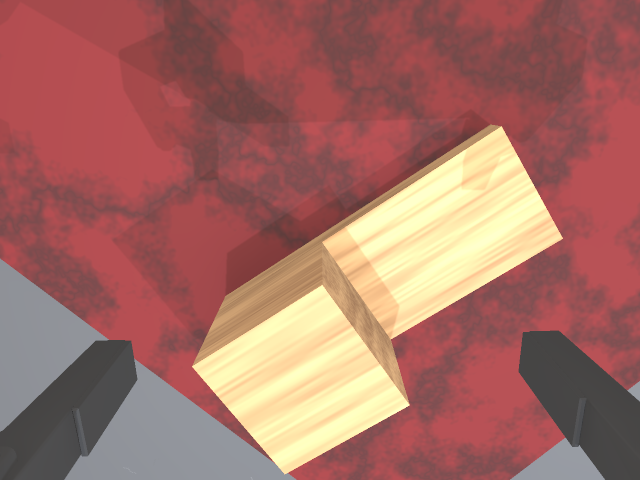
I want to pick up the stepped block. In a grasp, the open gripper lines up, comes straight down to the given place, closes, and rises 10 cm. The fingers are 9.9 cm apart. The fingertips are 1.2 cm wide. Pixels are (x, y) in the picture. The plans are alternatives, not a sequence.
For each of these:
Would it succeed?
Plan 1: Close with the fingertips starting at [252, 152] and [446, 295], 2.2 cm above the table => No.
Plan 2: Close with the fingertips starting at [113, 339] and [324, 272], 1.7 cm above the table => No.
